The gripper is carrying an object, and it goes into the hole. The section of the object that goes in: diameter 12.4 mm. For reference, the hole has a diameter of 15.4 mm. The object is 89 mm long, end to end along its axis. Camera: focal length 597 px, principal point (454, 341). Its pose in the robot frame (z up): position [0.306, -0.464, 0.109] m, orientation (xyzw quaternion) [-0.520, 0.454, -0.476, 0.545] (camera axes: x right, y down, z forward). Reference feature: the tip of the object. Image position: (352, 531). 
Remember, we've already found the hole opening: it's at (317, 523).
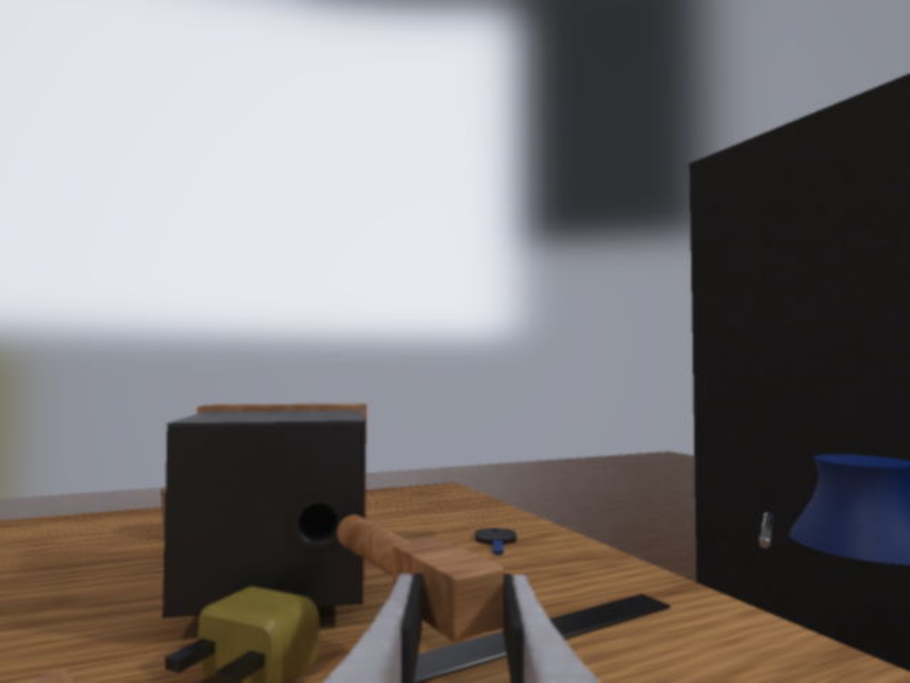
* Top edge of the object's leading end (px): (352, 515)
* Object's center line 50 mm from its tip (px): (411, 565)
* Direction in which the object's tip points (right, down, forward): [-0.53, 0.05, 0.84]
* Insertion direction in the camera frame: [-0.18, 0.05, 0.98]

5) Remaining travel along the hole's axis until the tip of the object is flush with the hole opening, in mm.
Hard to tell when looking along the axis: about 0 to 21 mm. A look from the side would settle it.
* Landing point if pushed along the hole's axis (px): (352, 525)
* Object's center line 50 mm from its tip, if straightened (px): (353, 573)
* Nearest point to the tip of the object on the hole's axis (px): (316, 528)

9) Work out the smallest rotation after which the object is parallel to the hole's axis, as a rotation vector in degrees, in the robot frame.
[0, 0, -22]

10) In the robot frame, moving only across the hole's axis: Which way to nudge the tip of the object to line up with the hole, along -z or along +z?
+z

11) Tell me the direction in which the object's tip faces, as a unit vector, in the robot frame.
[0.77, 0.64, -0.01]

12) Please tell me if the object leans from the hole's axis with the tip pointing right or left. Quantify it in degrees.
Left, 22°

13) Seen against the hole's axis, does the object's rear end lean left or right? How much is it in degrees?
Right, 22°

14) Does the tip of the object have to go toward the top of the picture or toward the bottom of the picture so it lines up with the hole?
Up

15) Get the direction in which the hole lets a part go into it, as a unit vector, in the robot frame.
[0.95, 0.31, 0.00]
